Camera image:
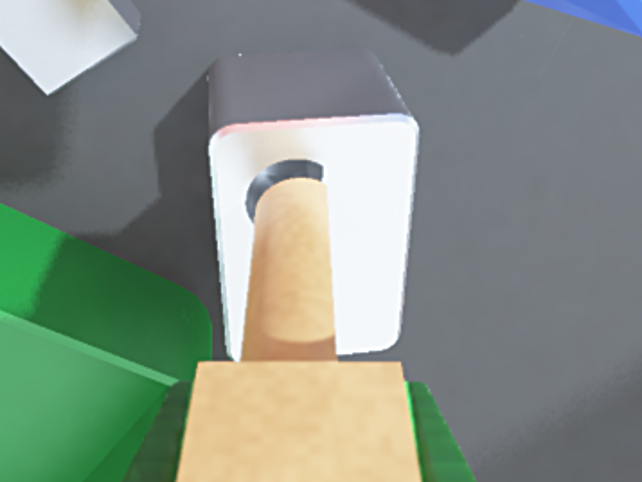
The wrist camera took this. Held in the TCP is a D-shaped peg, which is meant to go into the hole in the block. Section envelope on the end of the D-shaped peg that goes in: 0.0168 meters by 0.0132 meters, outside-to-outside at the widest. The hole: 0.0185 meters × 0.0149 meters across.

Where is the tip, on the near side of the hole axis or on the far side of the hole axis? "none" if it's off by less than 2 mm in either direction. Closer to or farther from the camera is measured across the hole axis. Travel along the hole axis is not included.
none

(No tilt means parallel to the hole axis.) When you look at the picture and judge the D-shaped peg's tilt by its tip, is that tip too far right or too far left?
The tip is too far right.

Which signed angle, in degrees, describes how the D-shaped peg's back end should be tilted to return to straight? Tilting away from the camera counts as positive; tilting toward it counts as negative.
+2°

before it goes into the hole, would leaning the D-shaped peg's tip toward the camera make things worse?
no

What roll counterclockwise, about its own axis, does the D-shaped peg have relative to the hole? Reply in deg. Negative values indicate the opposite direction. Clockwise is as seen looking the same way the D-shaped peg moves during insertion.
-1
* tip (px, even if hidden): [300, 213]
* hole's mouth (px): [293, 200]
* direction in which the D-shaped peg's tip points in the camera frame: [-0.01, -0.49, 0.87]
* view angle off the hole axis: 35°
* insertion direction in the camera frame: [-0.14, -0.49, 0.86]
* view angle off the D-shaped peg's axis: 36°
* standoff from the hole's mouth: 3.0 mm
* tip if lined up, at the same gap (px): [295, 209]
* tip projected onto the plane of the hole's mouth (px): [298, 204]
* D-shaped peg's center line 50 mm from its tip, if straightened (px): [354, 455]
